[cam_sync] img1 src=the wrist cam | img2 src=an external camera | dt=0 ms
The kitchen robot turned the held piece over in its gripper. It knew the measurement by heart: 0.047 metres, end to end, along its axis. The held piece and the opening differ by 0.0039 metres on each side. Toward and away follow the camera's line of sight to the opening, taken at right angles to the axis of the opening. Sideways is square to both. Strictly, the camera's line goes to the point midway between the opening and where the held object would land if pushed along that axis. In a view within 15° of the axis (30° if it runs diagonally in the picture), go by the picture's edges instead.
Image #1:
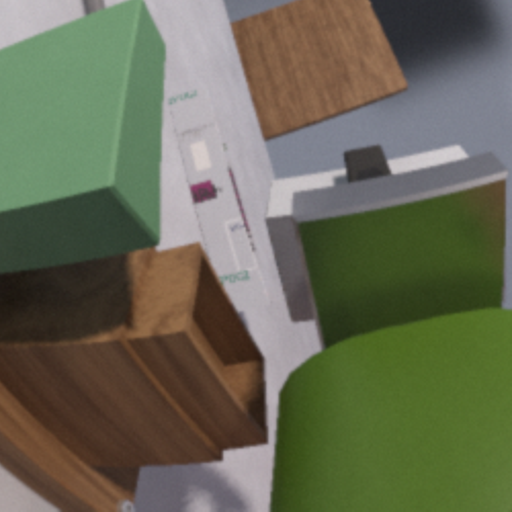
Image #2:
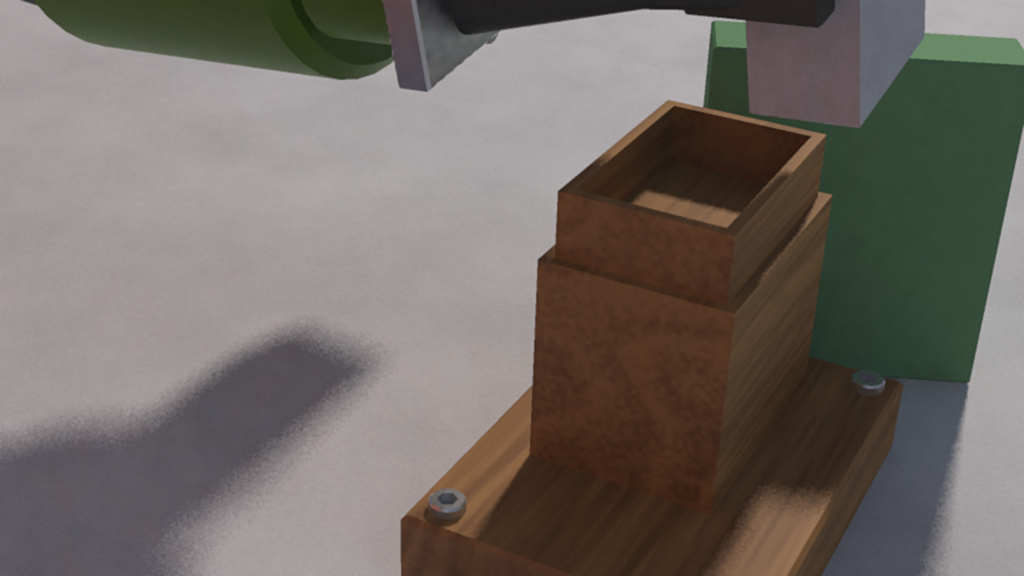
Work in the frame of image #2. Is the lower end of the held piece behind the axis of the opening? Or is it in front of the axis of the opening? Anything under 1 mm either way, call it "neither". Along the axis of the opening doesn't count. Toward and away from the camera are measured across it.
behind
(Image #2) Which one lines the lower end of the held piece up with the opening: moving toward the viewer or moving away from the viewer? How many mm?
4.0 mm toward
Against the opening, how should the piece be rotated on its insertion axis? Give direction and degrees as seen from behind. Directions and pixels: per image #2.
Anticlockwise 2°
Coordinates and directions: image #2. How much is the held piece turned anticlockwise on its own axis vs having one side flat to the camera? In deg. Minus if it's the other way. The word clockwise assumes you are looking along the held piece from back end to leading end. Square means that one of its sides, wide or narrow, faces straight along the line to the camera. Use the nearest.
-19
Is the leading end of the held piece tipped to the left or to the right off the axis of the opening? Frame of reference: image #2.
right
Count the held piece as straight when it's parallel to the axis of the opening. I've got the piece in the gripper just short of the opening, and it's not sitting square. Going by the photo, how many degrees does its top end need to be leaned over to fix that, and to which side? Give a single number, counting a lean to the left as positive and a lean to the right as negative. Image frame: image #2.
-8°
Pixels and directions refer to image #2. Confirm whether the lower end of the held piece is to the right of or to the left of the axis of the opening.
right
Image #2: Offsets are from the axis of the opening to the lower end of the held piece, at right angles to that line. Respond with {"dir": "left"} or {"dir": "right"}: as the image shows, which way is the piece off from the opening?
{"dir": "right"}
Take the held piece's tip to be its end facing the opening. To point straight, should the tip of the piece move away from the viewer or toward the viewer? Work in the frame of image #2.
toward
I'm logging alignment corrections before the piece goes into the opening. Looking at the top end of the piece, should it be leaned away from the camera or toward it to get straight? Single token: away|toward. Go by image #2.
away
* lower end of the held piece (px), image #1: [280, 253]
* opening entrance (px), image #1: [233, 348]
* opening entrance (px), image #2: [698, 161]
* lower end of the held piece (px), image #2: [839, 75]
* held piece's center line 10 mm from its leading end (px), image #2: [839, 17]
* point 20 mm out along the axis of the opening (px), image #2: [709, 44]
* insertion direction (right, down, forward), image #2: [-0.03, 0.87, 0.49]
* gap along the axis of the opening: 15.4 mm
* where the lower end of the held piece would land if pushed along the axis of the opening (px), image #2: [826, 165]
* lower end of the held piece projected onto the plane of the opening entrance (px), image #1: [220, 269]
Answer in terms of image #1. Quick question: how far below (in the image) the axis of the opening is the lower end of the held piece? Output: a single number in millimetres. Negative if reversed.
-19.5
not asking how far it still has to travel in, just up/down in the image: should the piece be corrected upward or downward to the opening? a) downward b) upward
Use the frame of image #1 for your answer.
a
